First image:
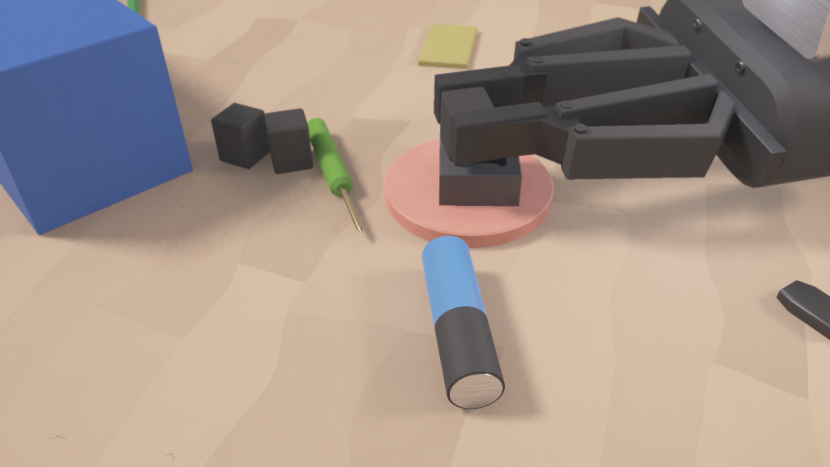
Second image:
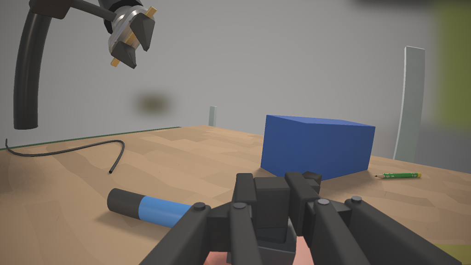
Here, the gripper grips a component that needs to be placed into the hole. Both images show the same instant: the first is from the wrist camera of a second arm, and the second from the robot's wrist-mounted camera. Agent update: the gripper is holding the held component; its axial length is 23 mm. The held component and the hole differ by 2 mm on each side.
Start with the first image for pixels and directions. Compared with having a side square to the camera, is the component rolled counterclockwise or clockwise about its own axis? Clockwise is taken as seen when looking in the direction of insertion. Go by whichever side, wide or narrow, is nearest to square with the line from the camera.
counterclockwise
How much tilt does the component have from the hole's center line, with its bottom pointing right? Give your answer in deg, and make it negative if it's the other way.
-1
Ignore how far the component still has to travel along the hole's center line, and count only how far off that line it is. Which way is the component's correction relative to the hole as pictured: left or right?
Right
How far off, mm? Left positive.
5.9 mm
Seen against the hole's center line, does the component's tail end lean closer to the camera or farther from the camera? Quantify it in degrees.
6° closer
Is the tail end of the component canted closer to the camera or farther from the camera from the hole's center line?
closer
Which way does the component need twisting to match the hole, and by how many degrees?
Clockwise, 14°
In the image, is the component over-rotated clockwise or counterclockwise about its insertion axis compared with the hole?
counterclockwise
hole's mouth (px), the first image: (479, 152)
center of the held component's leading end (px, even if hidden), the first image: (465, 146)
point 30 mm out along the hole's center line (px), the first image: (482, 87)
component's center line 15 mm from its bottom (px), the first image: (467, 117)
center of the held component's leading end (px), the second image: (269, 220)
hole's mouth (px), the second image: (266, 229)
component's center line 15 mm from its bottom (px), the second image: (270, 196)
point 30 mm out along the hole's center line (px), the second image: (275, 178)
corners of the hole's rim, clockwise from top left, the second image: (251, 216), (288, 222), (285, 244), (242, 236)
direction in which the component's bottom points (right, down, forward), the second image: [0.01, 0.99, 0.15]
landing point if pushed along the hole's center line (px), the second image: (268, 224)
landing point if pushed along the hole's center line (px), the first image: (465, 152)
